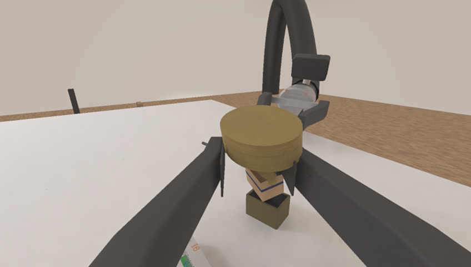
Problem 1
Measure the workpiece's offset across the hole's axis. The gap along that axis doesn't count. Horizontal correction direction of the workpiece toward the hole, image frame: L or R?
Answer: R

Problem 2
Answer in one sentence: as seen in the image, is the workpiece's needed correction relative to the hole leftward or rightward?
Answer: Its needed correction is rightward.

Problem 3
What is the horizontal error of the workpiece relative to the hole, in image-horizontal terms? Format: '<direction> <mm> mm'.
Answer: left 3 mm

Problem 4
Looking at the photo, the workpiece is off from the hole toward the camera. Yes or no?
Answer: Yes

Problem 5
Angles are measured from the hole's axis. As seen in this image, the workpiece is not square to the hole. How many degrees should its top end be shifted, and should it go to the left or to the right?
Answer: 6 degrees, to the right

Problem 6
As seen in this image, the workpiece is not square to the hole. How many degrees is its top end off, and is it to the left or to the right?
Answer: 6 degrees, to the left

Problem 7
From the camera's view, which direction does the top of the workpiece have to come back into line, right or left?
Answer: Right

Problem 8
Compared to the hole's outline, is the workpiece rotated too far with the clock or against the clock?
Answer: with

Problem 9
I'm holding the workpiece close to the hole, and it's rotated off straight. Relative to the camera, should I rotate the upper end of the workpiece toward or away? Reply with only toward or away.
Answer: away

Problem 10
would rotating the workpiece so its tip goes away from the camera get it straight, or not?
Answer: no

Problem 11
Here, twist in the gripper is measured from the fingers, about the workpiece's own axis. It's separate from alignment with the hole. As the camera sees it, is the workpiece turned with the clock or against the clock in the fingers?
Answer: against
